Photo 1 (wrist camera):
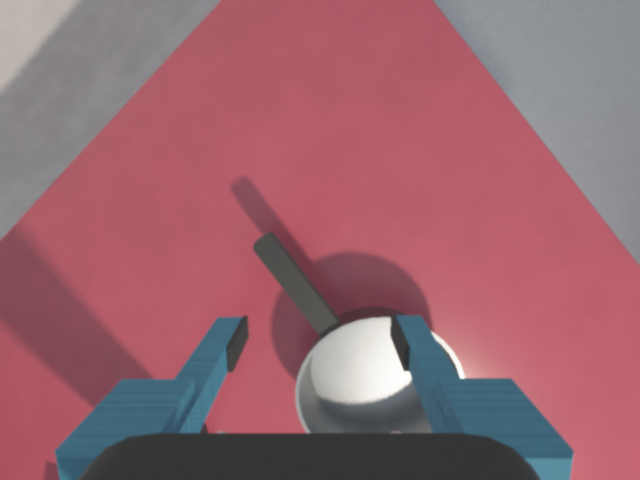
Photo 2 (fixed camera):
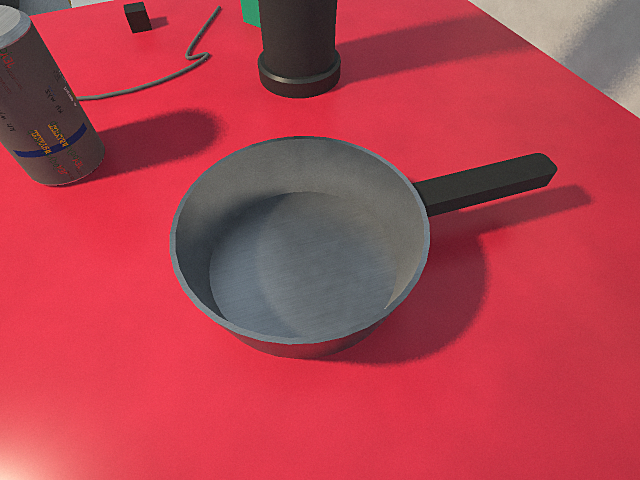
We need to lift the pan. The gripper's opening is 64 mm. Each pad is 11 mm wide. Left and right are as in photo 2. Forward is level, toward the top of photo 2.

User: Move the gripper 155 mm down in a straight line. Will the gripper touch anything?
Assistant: No
